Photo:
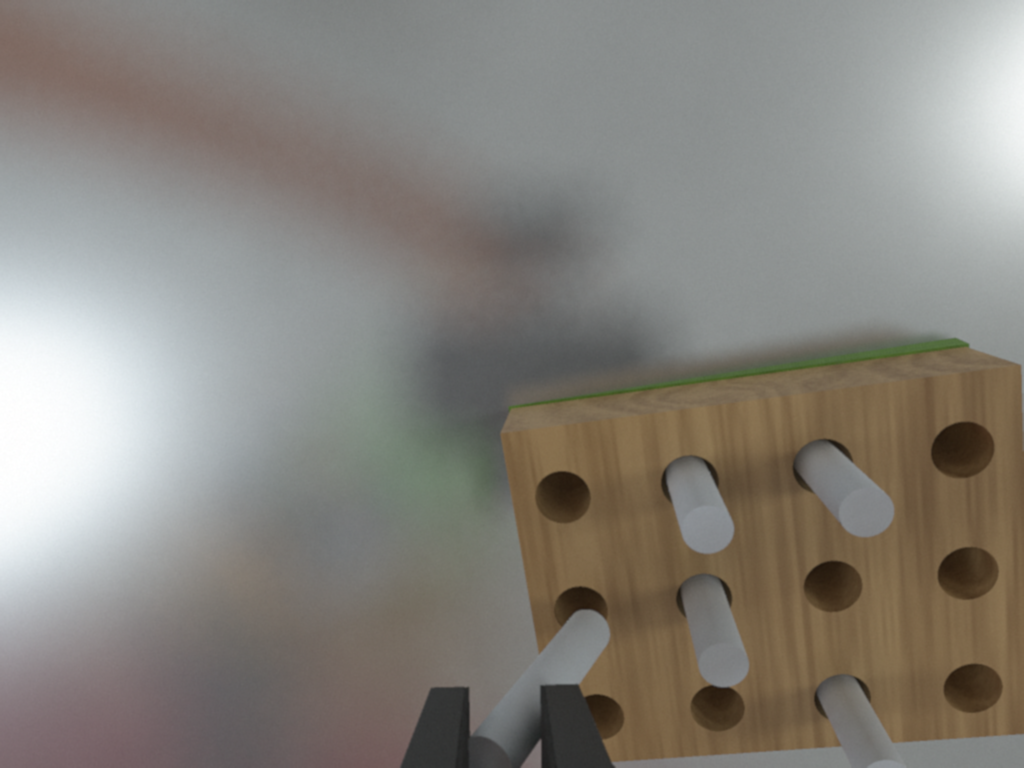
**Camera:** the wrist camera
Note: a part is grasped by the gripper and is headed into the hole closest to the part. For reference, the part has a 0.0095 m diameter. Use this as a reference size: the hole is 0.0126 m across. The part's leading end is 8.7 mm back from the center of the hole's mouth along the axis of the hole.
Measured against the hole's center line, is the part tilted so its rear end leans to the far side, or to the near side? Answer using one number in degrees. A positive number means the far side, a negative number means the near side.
0
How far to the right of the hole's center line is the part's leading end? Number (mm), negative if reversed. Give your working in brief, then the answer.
Tip at (591, 628), hole at (580, 610)
Gap along the axis ≈ 8.7 mm
Pushed straight in, it lands at (591, 607)
Its miss has a component of 10.1 px right
Scale that way ≈ 4.32 px/mm
Offset = 10.1 / 4.32 = 2.3 mm
So: +2.3
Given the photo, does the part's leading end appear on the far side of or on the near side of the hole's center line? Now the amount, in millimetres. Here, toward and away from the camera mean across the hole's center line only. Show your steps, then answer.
Tip at (591, 628), hole at (580, 610)
Gap along the axis ≈ 8.7 mm
Pushed straight in, it lands at (591, 607)
Its miss has a component of 3.6 px to the near side
Scale that way ≈ 3.91 px/mm
Offset = 3.6 / 3.91 = 0.9 mm
So: near side, 0.9 mm
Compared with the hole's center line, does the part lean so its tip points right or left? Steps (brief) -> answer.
Tip at (591, 628)
30 mm back along its center line: (531, 705)
If it were straight, that would be at (590, 717)
The difference has a component of 60.0 px left
At about 5.49 px/mm, that's 60.0 / 5.49 = 10.9 mm
Its rear end leans asin(10.9 / 30) = 21° that way, so its tip points right
So: right
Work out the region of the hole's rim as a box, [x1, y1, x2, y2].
[554, 586, 608, 635]
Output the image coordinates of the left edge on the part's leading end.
(573, 623)
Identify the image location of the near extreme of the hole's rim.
(581, 586)
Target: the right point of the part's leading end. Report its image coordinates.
(609, 632)
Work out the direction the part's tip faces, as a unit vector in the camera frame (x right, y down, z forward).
[0.46, -0.19, 0.87]
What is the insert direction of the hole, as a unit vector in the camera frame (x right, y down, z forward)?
[0.10, -0.22, 0.97]
